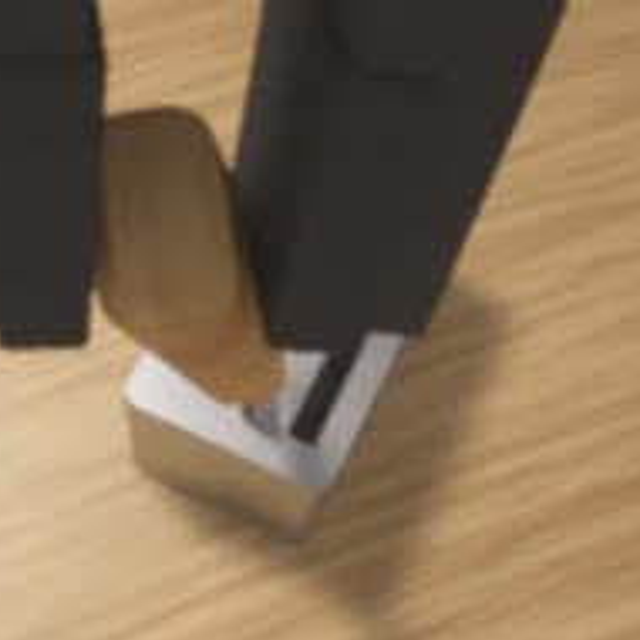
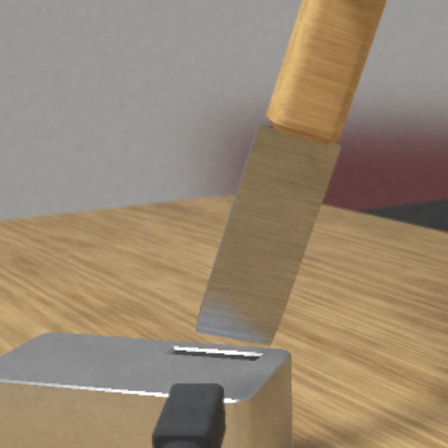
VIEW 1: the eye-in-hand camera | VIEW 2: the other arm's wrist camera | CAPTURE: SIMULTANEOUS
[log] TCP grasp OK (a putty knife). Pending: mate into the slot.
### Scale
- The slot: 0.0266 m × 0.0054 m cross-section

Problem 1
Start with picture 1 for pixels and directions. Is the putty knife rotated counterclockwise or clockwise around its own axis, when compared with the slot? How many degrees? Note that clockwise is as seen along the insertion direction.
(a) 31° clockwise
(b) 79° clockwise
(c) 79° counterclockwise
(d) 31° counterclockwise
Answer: d
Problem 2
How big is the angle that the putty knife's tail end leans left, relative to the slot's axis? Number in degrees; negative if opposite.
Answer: +4
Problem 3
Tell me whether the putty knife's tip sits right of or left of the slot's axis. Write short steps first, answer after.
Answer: Tip at (273, 385), slot at (329, 381)
Gap along the axis ≈ 7.8 mm
Pushed straight in, it lands at (270, 402)
Its miss has a component of 52.2 px left
Scale that way ≈ 5.34 px/mm
Offset = 52.2 / 5.34 = 9.8 mm
Answer: Left
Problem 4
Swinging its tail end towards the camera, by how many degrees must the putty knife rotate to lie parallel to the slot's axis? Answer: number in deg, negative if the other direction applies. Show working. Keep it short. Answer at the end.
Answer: Tip at (273, 385)
50 mm back along its center line: (246, 345)
If it were straight, that would be at (298, 245)
The difference has a component of 99.7 px towards the camera
At about 6.08 px/mm, that's 99.7 / 6.08 = 16.4 mm
Its tail end leans asin(16.4 / 50) = 19° that way, so its tip points away from the camera
Answer: -19
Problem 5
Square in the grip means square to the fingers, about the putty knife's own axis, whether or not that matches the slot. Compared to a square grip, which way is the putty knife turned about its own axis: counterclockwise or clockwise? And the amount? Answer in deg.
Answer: 5° counterclockwise
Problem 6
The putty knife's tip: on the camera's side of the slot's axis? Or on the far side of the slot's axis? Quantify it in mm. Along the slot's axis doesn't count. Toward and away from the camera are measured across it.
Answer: 7.4 mm to the camera's side
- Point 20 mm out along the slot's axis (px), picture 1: (342, 335)
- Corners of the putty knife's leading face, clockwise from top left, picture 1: (264, 327), (269, 326), (282, 444), (277, 445)
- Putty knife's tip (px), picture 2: (233, 338)
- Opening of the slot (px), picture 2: (213, 353)
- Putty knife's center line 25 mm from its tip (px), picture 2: (259, 257)
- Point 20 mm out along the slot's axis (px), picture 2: (211, 287)
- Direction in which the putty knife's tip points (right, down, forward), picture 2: [-0.33, 0.89, 0.30]
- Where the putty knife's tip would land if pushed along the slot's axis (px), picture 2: (234, 364)
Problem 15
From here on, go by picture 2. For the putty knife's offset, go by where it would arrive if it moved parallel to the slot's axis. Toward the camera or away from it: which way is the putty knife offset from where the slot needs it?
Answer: Toward
